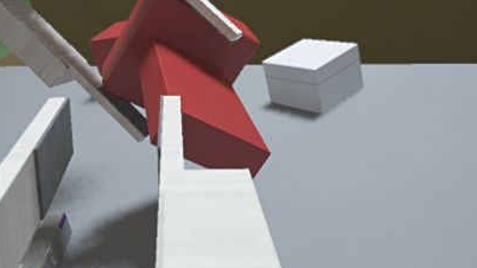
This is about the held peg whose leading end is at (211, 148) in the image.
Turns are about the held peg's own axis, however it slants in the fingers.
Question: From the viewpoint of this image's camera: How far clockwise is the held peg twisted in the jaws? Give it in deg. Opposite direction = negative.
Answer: -10.1
